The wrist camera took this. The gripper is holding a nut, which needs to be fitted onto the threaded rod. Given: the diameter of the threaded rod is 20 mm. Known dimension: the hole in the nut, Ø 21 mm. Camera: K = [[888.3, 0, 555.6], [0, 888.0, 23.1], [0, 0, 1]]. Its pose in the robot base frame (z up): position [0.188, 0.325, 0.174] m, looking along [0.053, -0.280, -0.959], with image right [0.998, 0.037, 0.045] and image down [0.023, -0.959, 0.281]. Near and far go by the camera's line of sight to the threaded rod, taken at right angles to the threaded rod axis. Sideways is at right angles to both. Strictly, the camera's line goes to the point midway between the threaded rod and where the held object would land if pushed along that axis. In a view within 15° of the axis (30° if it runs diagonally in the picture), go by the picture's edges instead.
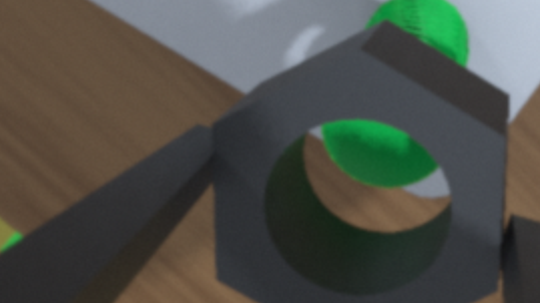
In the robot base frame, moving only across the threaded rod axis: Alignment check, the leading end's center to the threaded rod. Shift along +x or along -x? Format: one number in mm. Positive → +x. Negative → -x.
-1.3
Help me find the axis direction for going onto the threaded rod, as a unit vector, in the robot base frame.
[0.00, 0.00, -1.00]
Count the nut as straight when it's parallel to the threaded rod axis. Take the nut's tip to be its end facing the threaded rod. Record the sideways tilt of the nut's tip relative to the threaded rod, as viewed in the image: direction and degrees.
Right, 3°
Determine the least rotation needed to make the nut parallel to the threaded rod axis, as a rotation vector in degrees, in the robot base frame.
[5, 2, 0]
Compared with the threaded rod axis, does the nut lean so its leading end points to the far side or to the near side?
Far side
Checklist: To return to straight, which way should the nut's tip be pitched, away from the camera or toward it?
The tip should be pitched 4° toward the camera.
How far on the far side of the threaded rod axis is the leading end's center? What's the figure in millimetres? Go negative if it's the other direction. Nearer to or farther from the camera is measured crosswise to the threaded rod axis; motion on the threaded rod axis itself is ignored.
-1.8
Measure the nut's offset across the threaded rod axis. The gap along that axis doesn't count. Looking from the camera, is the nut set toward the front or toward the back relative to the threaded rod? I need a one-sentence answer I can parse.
It is set toward the front.
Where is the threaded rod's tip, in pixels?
[387, 129]
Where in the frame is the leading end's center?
[384, 156]
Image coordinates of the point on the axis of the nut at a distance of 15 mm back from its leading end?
[361, 202]
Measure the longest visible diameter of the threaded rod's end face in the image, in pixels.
127 px
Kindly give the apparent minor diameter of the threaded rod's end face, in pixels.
115 px
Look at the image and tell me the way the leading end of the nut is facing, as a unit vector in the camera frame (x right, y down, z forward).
[-0.01, -0.20, 0.98]
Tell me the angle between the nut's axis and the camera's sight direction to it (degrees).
22°
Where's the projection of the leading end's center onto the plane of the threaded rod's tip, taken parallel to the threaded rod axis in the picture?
[396, 120]
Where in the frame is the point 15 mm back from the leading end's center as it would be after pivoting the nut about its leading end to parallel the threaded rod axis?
[366, 212]
